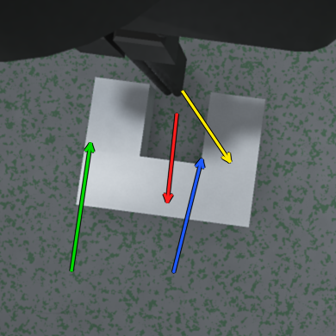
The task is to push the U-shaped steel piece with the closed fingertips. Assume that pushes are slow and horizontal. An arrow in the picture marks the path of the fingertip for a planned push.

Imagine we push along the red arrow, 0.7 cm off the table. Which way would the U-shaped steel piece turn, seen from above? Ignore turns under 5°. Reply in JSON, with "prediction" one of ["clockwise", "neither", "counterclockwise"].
{"prediction": "neither"}
